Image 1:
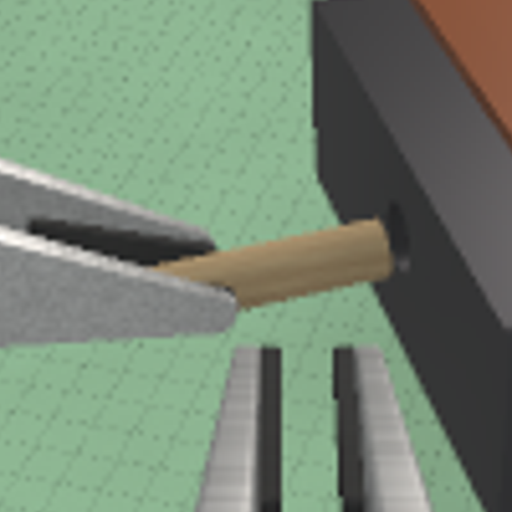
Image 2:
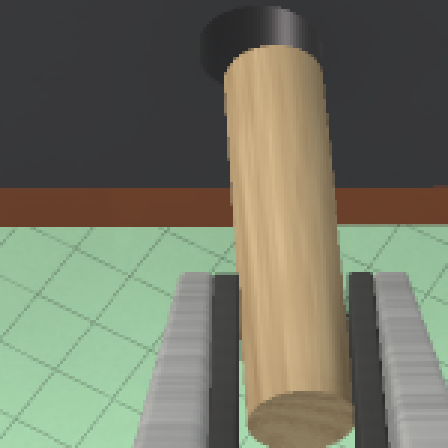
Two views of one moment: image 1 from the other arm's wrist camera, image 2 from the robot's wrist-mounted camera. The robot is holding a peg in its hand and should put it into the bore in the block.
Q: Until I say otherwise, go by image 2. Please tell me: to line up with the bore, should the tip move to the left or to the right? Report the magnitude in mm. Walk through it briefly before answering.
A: Tip at x=273, y=79, bore at x=259, y=50
Gap along the axis ≈ 3.6 mm
Pushed straight in, it lands at x=273, y=53
Its miss has a component of 14.0 px to the right
Scale that way ≈ 9.89 px/mm
Offset = 14.0 / 9.89 = 1.4 mm
Answer: left, 1.4 mm
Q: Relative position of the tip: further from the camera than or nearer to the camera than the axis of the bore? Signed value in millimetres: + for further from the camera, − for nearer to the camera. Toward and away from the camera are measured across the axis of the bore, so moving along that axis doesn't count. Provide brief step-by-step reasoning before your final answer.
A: Image 2: tip at x=273, y=79, bore at x=259, y=50
Image 1: tip at x=380, y=248, bore at x=398, y=237
Let g be the gap along the axis, d the offset away from image 2's camera, and s the offset to the right in image 2
s ≈ 1.4 mm
In image 2 it looks 2.9 mm out along the axis: 0.73 g + 0.69 d = 2.9
In image 1 it looks 1.2 mm across the axis (down is positive): 0.81 d + 0.59 s = 1.2
Solving: g = 3.5 mm, d = 0.5 mm
Answer: 0.5
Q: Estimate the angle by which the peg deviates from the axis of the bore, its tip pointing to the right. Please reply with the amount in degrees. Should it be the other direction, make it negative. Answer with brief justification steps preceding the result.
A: Tip at x=273, y=79
30 mm back along its center line: x=293, y=321
If it were straight, that would be at x=276, y=322
The difference has a component of 17.6 px to the right
At about 10.85 px/mm, that's 17.6 / 10.85 = 1.6 mm
Its back end leans asin(1.6 / 30) = 3° that way, so its tip points to the left
Answer: -3
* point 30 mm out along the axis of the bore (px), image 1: x=221, y=269
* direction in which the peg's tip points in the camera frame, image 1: [0.94, -0.24, 0.24]
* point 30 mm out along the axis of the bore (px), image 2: x=260, y=288
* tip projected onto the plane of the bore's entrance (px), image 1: x=401, y=244
